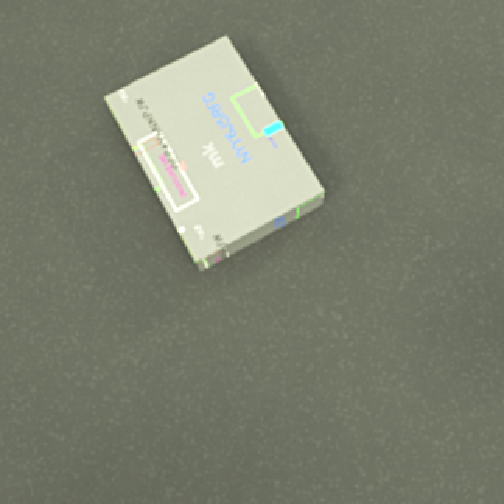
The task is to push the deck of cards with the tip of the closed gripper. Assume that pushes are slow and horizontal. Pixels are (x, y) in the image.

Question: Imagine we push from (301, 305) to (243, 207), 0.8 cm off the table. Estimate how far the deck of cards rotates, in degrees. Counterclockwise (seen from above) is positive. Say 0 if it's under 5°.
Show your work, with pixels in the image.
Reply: In the image, it goes mostly up.
The center of mass is at (213, 151).
The push's line passes through the center of mass.
Pushing up, through the center of mass, slides it with almost no turn.
Answer: 0
